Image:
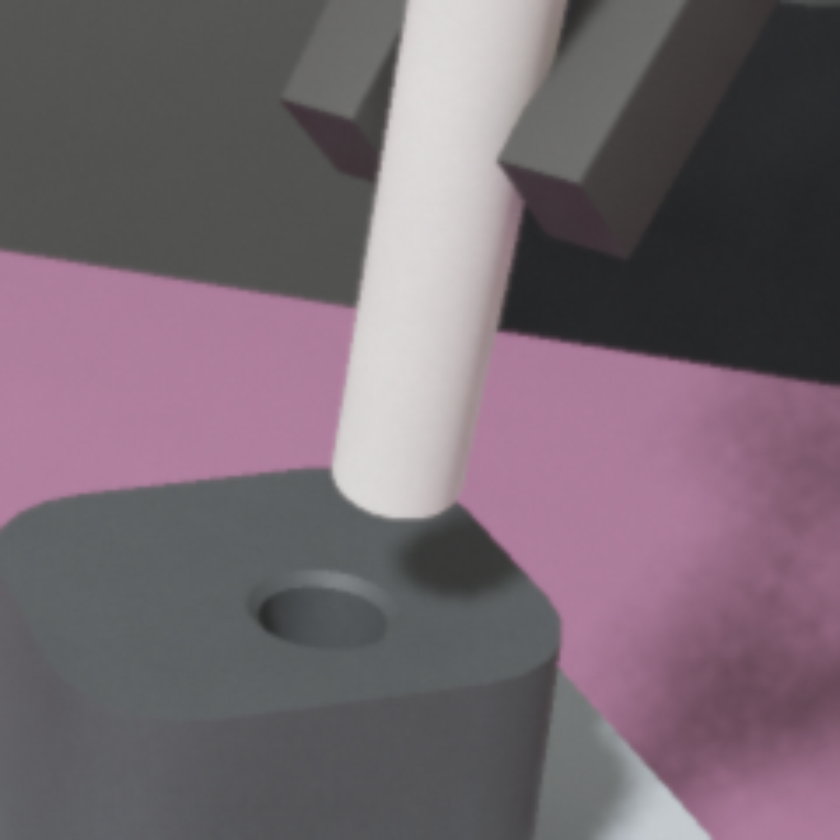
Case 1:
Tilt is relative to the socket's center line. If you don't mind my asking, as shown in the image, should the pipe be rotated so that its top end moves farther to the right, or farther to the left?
Its top end should move 3.3° farther to the left.

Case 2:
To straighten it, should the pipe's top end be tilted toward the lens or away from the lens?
Away from the lens, 14.8 degrees.

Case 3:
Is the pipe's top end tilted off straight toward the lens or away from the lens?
Toward the lens, 14.8 degrees.

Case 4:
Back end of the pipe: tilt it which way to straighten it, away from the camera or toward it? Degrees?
Away from the camera, 14.8°

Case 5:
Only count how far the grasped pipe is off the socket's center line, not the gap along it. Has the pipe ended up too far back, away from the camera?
No

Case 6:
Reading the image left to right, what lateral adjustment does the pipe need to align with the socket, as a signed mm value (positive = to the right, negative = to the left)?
-5.3 mm
